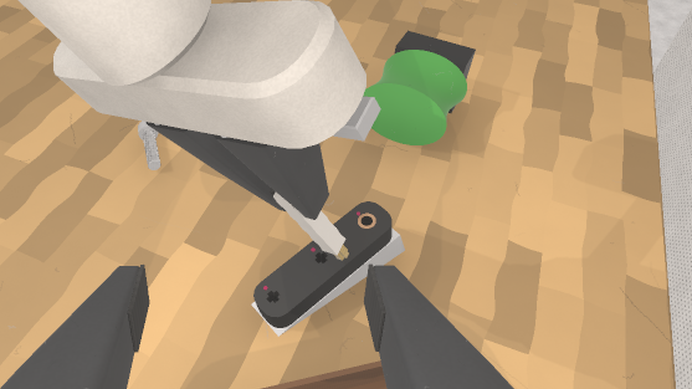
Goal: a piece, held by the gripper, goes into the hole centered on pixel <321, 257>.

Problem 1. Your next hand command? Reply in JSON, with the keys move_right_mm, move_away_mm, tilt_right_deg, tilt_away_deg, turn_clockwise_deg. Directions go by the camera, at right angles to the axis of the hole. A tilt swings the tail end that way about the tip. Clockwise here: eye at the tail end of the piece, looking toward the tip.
{"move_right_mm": -10.6, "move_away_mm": 2.7, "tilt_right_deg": 19, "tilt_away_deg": -2, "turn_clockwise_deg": 19}
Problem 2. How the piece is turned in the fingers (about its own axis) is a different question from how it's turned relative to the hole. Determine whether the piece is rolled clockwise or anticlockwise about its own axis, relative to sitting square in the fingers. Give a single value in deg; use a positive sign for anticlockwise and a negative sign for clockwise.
0
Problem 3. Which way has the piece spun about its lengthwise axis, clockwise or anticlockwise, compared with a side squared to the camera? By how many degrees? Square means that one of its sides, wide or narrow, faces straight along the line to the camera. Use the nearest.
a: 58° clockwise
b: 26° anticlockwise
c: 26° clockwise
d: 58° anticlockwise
b
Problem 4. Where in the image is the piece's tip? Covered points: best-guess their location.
[343, 254]
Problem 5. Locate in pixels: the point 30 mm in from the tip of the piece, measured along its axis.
[316, 224]
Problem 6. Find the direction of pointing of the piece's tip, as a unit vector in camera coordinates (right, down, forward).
[0.50, 0.52, 0.70]
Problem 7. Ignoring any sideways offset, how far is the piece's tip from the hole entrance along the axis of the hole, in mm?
4.1 mm
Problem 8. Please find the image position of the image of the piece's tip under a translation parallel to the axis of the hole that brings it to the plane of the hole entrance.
[343, 259]
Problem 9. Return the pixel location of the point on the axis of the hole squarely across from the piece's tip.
[320, 253]
